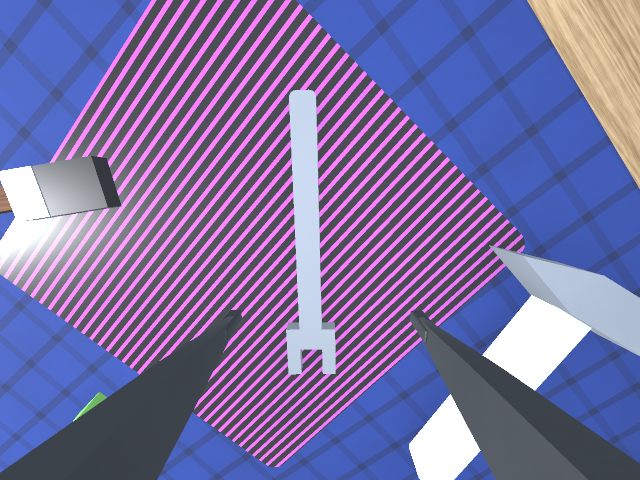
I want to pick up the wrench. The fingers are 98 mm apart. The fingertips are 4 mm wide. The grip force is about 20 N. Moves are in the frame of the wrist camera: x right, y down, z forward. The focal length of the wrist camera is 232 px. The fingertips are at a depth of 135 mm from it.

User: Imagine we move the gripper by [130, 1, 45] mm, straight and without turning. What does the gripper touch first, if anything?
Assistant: The hammer

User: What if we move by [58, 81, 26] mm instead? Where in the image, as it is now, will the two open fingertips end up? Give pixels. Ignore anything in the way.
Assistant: [337, 418] and [479, 420]
